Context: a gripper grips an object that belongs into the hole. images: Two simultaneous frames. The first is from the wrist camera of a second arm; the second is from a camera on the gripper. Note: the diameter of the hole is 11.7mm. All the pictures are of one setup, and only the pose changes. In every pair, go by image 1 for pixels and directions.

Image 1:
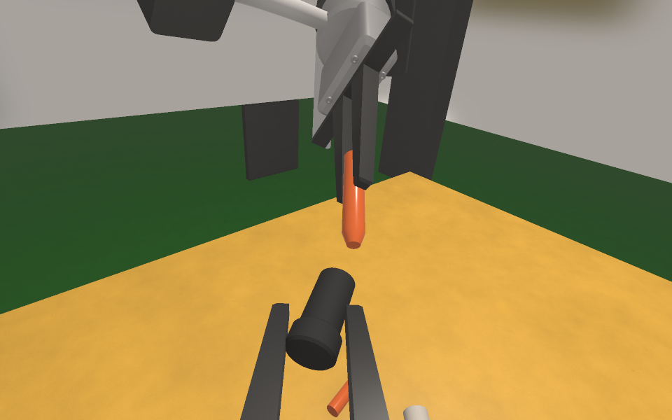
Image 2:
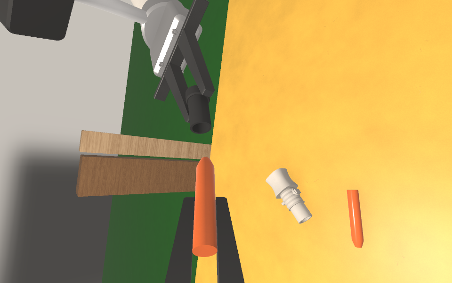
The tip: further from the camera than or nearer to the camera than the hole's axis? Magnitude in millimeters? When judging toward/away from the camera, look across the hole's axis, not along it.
1.3 mm further

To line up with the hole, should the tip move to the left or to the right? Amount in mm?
1.1 mm left
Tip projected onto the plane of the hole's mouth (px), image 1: [338, 284]
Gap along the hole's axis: 23.8 mm

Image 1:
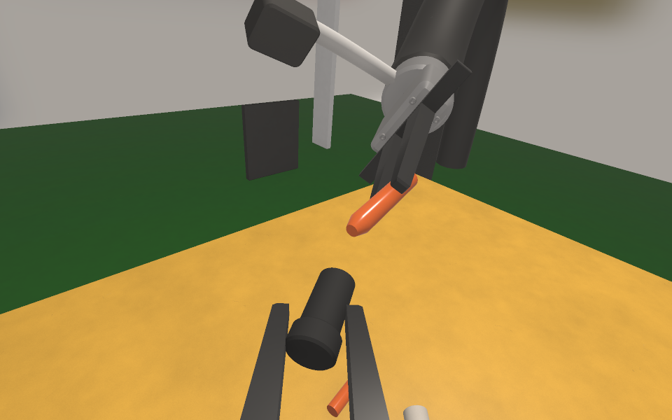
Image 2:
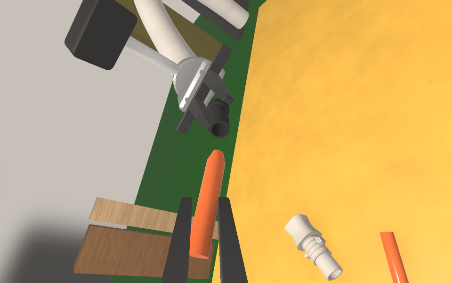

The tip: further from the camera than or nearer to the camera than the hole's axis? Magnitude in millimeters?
3.2 mm nearer

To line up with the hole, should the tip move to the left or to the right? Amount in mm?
1.9 mm right
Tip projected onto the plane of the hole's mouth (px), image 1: [334, 274]
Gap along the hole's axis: 27.3 mm
